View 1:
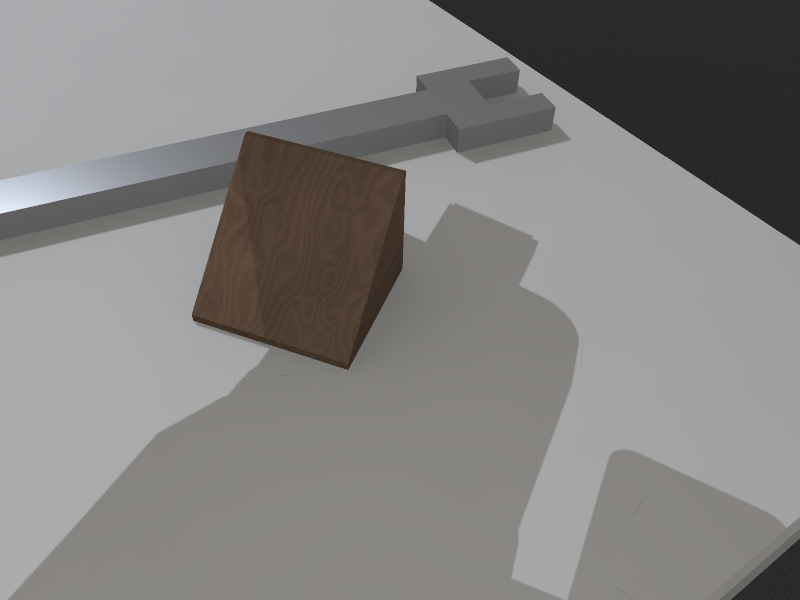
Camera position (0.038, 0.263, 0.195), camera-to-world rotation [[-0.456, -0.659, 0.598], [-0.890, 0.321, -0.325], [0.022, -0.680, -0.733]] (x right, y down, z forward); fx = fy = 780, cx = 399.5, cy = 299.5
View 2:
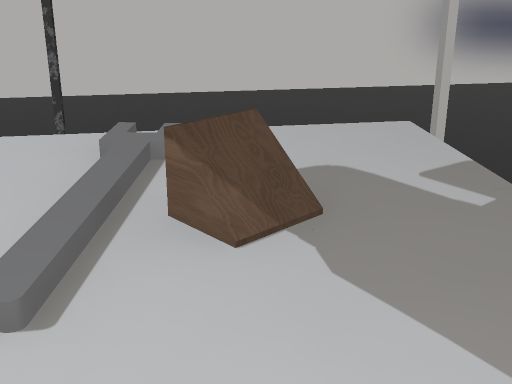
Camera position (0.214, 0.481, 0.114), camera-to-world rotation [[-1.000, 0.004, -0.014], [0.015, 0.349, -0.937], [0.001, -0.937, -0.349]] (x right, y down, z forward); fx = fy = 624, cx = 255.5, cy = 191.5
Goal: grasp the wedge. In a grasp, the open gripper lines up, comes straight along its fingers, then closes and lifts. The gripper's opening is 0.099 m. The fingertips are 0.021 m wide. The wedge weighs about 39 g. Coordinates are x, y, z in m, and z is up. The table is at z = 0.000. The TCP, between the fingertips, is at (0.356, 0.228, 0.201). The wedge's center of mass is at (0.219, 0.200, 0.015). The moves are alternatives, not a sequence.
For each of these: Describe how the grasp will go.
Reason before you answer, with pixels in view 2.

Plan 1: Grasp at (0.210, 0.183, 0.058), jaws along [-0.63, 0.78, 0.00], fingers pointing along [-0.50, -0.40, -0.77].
Open fingertips: (195, 71) and (329, 102)
Their height above the table: 0.058 m
Way in: clear.
Between the pads: nothing. They close 0.011 m short of it.
Answer: The fingers miss it, and close on air.

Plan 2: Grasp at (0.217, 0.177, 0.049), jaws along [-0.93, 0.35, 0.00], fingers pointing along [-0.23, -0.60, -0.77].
Open fingertips: (151, 94) and (338, 109)
Their height above the table: 0.049 m
Way in: clear.
The fingers overlap it by 0.002 m from their tips.
They meet a corner or a slope.
That's too steep for friction to hold.
Answer: It slips out of the fingers as they lift.
